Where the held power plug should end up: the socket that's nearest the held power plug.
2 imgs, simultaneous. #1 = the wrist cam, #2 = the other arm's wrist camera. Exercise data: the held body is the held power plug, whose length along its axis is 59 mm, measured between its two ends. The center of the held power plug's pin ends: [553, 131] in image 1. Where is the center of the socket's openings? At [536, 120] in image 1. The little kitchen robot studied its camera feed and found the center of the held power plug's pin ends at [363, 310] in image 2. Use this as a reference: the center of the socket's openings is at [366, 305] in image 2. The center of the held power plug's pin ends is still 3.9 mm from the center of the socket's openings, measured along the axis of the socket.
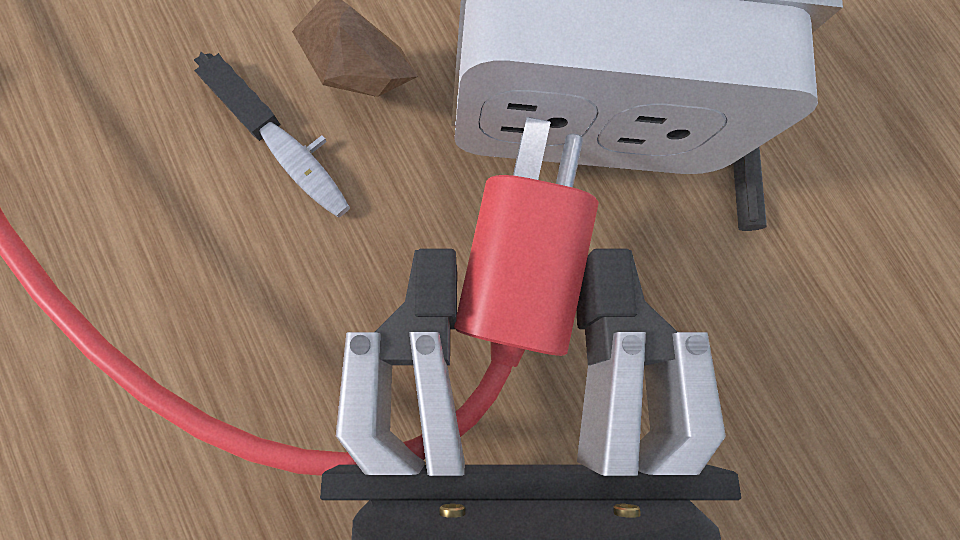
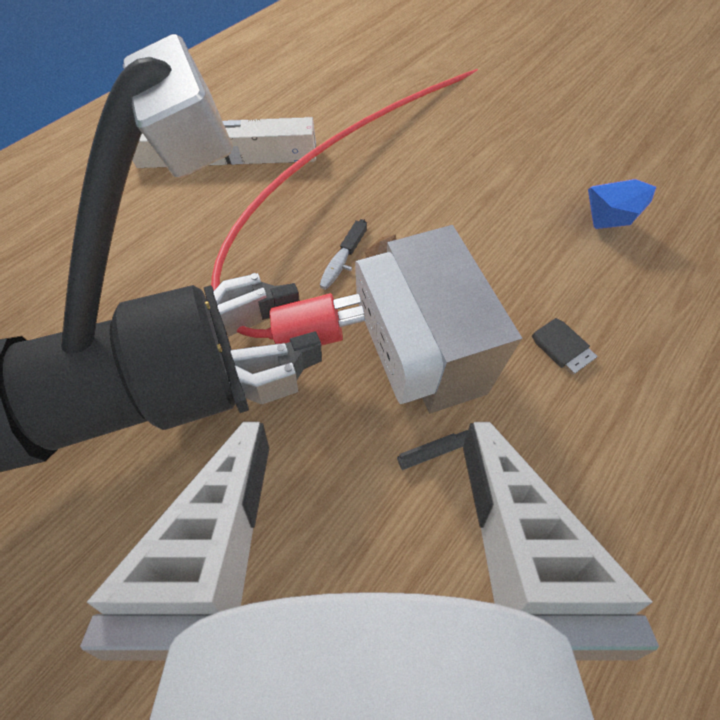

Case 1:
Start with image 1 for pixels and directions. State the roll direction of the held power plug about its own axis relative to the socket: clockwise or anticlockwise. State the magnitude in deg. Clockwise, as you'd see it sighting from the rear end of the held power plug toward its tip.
anticlockwise, 4 degrees
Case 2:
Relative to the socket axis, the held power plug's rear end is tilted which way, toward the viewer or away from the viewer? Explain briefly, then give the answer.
If it were straight, the held power plug would be seen about 63° from end-on
It's seen about 69° from end-on
Its rear end leans 69 - 63 = 6° away from the viewer, so its tip points toward the viewer
Answer: away
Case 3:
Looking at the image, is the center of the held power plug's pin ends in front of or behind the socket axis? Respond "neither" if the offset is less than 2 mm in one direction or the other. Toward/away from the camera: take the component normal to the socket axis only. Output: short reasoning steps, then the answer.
Image 1: tip at [553, 131], socket at [536, 120]
Image 2: tip at [363, 310], socket at [366, 305]
Let g be the gap along the axis, d the offset away from image 1's camera, and s the offset to the right in image 1
s ≈ 5.0 mm
In image 1 it looks 2.9 mm out along the axis: 0.88 g + 0.48 d - 0.01 s = 2.9
In image 2 it looks 2.7 mm across the axis (down is positive): 0.73 d + 0.69 s = 2.7
Solving: g = 3.9 mm, d = -1.0 mm
Answer: neither
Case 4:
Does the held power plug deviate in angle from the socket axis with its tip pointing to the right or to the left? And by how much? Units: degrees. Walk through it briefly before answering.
Tip at [553, 131]
50 mm back along its center line: [515, 309]
If it were straight, that would be at [547, 313]
The difference has a component of 32.6 px to the left
At about 3.85 px/mm, that's 32.6 / 3.85 = 8.5 mm
Its rear end leans asin(8.5 / 50) = 10° that way, so its tip points to the right
Answer: right, 10 degrees
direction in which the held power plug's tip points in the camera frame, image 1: [0.22, -0.98, 0.05]
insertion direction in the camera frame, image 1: [0.07, -0.98, 0.19]
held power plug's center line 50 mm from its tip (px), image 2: [289, 328]
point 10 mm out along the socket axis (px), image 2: [352, 309]
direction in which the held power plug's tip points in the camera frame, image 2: [0.97, -0.23, -0.06]
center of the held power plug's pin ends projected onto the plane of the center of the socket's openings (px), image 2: [368, 308]
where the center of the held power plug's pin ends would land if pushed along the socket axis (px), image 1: [554, 118]
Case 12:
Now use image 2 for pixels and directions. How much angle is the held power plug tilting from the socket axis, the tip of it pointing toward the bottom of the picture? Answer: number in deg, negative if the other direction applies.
2
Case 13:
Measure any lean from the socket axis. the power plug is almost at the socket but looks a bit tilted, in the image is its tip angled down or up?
its tip is angled down.
